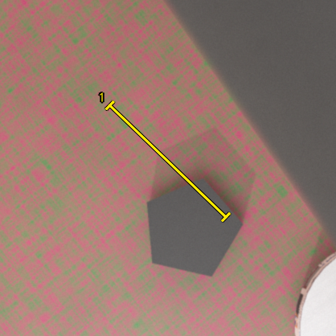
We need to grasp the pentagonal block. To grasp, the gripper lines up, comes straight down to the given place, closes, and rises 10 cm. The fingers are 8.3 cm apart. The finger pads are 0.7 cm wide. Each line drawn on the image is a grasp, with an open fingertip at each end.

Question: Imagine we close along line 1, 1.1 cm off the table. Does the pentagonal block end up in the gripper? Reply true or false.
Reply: false
